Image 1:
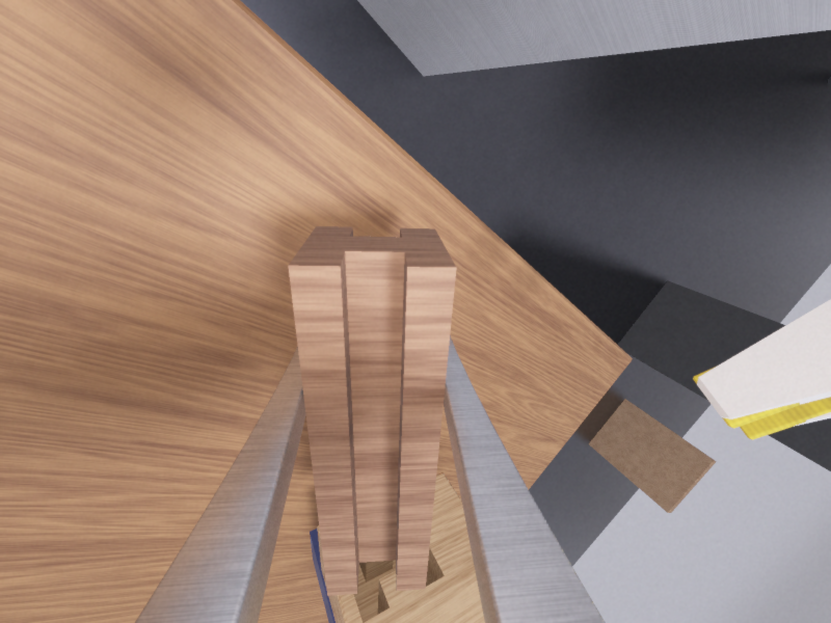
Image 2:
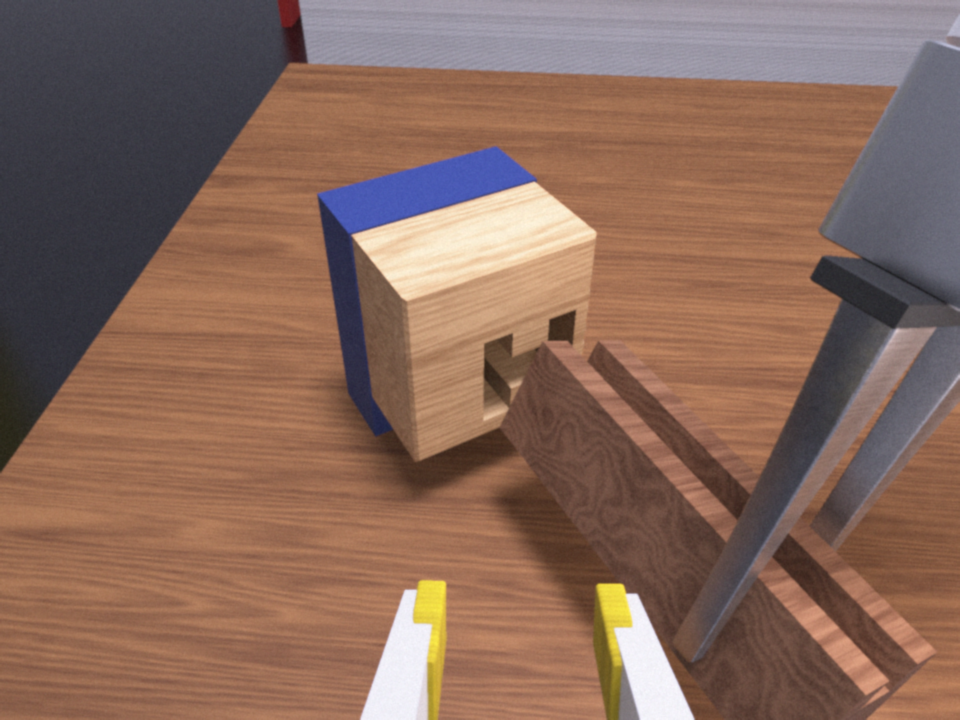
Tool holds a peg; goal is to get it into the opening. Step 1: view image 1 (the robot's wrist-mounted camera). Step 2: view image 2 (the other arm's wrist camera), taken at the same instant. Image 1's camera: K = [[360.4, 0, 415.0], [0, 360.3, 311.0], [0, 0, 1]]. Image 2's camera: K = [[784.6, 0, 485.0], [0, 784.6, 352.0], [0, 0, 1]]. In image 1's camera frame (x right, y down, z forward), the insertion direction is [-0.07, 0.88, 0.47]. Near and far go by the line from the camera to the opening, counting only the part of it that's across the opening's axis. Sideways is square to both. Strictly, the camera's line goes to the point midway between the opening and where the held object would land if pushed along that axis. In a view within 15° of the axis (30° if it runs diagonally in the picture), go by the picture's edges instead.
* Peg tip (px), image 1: x=377, y=542
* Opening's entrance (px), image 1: x=387, y=554
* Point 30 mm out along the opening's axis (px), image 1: x=389, y=517
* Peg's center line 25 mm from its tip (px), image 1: x=377, y=507
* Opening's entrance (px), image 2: x=529, y=366
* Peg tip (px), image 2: x=560, y=383
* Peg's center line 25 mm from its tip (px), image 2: x=599, y=427
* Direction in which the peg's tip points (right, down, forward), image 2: [-0.50, -0.61, 0.62]
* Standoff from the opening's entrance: 13.8 mm
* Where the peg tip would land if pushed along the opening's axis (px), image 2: x=540, y=361
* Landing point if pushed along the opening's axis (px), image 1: x=377, y=559
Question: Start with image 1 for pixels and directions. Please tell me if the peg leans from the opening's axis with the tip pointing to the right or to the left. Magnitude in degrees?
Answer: 1 deg right
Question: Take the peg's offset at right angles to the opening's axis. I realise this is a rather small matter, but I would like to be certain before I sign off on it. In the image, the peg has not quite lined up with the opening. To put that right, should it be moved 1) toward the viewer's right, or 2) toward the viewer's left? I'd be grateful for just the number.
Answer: 1
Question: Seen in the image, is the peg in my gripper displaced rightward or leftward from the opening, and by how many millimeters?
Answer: Leftward, 4.9 mm
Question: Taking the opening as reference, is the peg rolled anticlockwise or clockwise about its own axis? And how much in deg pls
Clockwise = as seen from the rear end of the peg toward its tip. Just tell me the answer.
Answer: 23 deg clockwise
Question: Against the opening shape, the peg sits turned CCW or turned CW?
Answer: CW
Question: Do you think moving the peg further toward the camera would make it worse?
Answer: Yes
